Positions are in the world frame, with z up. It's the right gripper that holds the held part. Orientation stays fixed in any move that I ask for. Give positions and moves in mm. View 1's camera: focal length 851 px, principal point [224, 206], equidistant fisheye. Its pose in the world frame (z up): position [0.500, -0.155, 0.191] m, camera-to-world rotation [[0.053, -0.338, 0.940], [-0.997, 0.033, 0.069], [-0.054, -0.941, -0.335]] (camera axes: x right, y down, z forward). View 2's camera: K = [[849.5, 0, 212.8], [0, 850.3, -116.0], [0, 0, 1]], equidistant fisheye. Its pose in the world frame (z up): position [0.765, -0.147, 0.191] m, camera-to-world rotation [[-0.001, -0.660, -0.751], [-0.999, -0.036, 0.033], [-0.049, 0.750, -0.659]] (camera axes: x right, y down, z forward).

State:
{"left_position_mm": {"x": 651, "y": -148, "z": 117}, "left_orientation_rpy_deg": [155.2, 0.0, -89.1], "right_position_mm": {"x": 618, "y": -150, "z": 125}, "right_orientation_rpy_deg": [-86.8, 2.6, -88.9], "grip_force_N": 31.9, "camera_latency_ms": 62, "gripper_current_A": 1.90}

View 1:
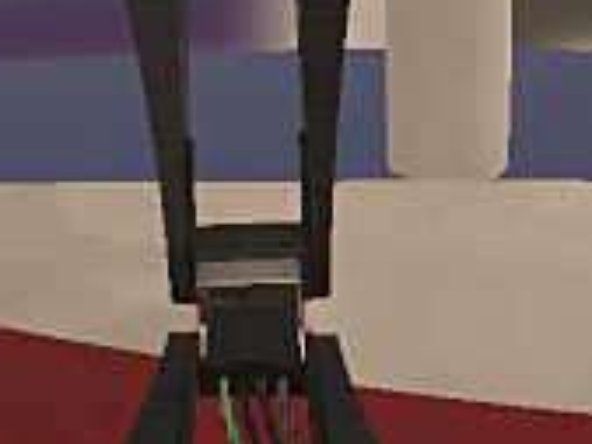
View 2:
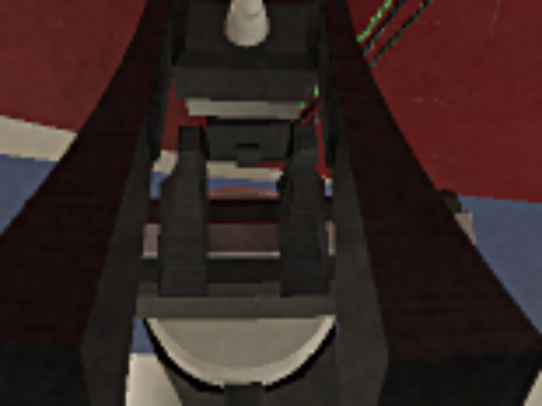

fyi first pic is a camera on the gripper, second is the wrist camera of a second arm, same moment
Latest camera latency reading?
62 ms

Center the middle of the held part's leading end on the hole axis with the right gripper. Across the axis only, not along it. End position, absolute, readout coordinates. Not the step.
{"x": 618, "y": -149, "z": 124}
